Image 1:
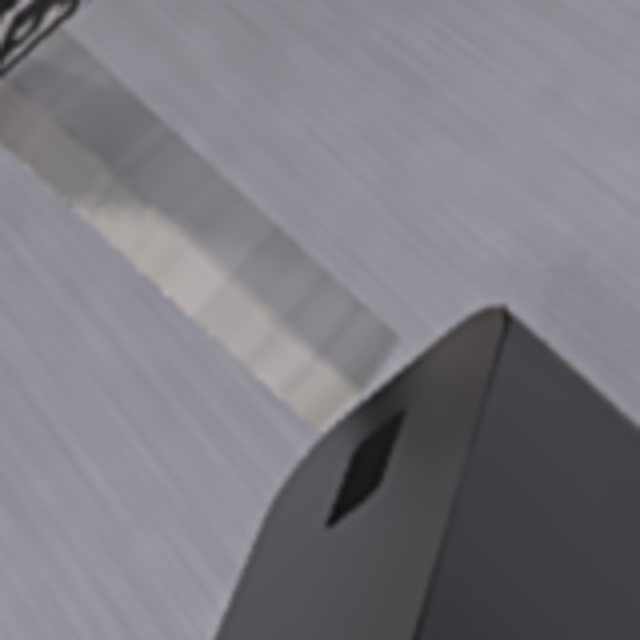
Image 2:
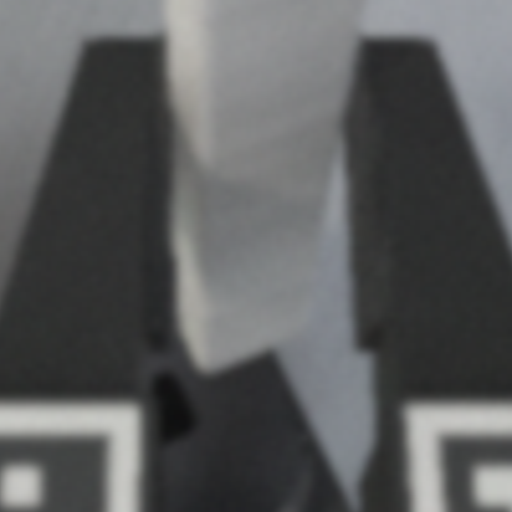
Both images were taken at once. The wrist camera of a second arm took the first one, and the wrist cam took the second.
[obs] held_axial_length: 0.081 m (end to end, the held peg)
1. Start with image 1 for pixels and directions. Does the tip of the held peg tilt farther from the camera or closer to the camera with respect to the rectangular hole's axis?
Closer
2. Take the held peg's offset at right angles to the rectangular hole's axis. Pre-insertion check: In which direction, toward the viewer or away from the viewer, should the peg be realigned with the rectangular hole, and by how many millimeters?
Toward the viewer, 14.0 mm
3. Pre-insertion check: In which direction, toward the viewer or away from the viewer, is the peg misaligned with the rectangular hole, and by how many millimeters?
Away from the viewer, 14.0 mm
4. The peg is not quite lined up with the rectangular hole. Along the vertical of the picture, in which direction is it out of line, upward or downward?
Upward
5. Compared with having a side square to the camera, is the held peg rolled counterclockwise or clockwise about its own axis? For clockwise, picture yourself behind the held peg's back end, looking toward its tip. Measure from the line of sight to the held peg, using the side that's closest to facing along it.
Clockwise
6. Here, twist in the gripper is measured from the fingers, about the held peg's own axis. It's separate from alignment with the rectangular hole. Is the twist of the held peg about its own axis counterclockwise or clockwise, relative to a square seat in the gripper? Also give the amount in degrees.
23° counterclockwise
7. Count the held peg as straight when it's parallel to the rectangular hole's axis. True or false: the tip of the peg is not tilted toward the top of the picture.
True
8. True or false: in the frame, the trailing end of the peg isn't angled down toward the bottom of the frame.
True
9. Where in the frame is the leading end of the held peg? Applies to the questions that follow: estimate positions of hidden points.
(362, 386)
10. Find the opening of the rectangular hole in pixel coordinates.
(366, 468)
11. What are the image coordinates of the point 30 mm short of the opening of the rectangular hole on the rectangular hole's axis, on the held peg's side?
(90, 231)
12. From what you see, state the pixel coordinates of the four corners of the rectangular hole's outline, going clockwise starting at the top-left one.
(354, 447), (409, 403), (379, 491), (321, 535)
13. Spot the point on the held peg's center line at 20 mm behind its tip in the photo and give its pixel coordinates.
(197, 235)
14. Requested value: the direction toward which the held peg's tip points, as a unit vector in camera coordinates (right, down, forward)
[0.74, 0.67, 0.02]
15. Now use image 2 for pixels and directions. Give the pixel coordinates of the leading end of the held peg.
(242, 325)
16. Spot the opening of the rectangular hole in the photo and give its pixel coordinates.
(132, 423)
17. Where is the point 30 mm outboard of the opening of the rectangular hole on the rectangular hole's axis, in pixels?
(74, 371)
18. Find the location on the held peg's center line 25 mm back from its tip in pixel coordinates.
(249, 227)
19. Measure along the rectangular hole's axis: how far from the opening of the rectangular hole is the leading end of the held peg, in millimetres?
1.3 mm
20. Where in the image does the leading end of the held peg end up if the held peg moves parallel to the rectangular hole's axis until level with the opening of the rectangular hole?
(244, 328)
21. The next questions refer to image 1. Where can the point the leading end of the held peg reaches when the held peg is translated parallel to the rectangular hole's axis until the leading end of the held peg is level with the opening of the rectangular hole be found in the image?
(372, 395)
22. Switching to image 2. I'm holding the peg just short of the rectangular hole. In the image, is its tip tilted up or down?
Down
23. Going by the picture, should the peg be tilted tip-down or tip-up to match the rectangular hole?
tip-up
